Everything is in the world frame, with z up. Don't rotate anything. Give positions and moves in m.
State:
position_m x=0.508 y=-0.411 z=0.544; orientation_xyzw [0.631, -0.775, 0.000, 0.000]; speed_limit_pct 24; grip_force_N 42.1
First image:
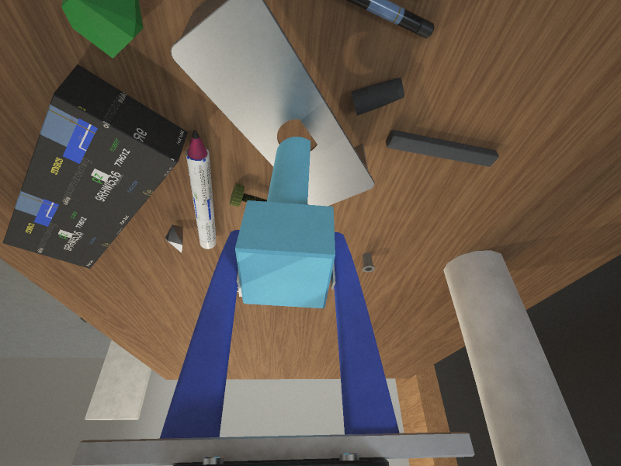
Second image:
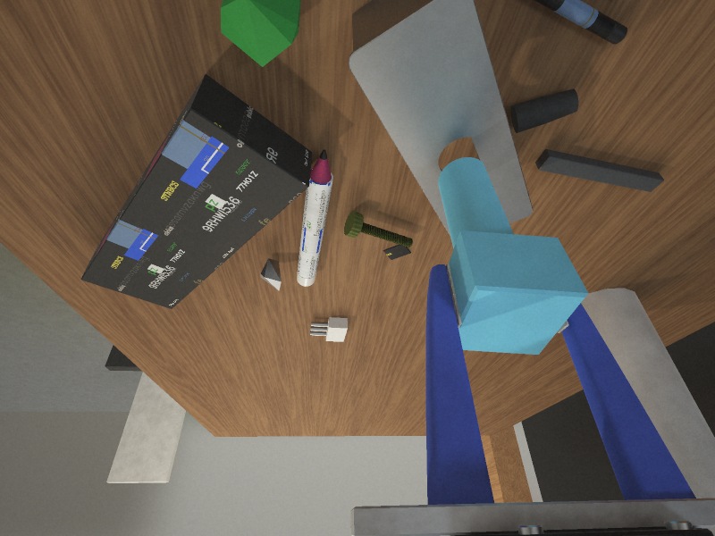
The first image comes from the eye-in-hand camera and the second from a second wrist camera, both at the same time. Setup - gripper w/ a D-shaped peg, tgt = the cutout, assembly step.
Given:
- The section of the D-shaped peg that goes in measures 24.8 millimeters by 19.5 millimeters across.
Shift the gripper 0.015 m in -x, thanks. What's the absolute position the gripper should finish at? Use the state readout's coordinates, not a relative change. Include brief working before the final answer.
Now at x=0.508 y=-0.411 z=0.544
Move by x=-0.015 y=0.000 z=0.000
x: 0.508 - 0.015 = 0.493
y: -0.411 + 0.000 = -0.411
z: 0.544 + 0.000 = 0.544
Answer: x=0.493 y=-0.411 z=0.544

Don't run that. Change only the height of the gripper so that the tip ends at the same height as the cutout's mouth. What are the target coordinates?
x=0.508 y=-0.411 z=0.534
